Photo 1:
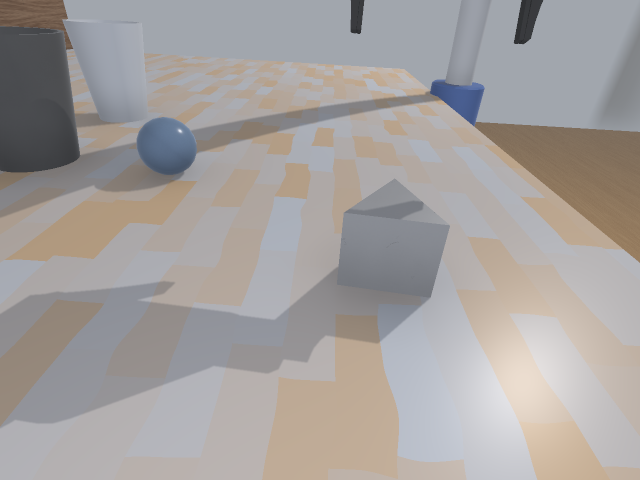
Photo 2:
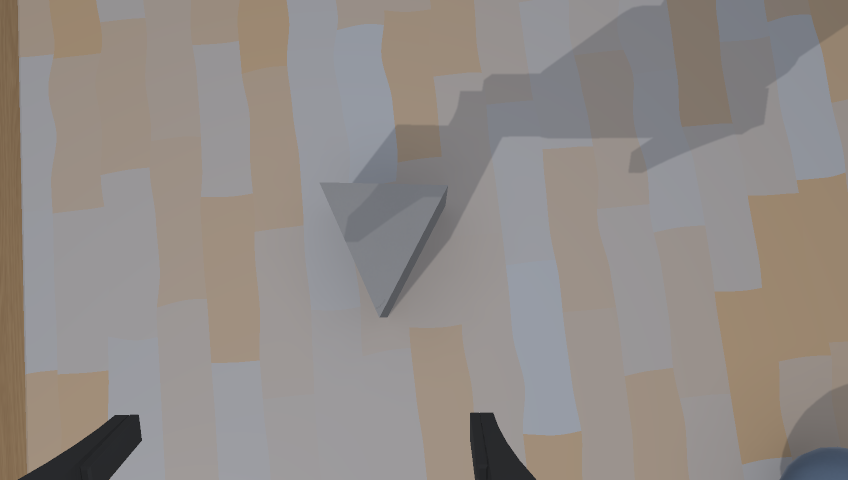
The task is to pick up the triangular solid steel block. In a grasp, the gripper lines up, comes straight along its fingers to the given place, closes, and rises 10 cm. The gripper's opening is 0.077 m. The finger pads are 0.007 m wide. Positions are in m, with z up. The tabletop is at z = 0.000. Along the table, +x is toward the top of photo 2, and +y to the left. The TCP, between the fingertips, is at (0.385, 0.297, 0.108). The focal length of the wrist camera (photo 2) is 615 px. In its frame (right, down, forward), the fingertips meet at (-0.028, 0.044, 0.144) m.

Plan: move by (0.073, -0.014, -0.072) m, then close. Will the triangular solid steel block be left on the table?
No.

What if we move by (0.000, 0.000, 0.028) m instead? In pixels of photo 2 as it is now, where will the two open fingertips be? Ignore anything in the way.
(73, 452) and (479, 450)

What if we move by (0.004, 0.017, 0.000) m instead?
(68, 410) and (395, 408)
